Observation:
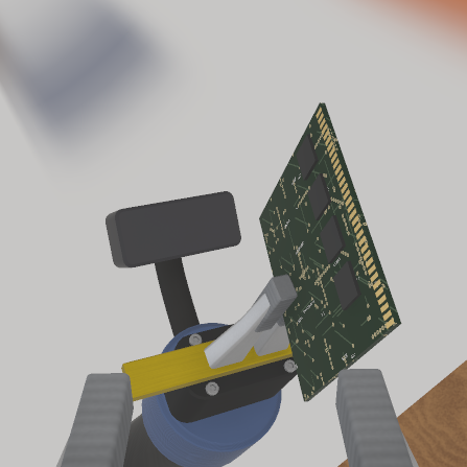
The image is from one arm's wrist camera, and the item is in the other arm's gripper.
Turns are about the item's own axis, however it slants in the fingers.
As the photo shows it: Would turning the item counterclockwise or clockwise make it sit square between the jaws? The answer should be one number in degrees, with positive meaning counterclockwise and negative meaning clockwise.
+10

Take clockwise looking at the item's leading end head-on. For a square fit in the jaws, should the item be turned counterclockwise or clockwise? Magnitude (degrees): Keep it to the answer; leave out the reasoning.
Counterclockwise, 10 degrees
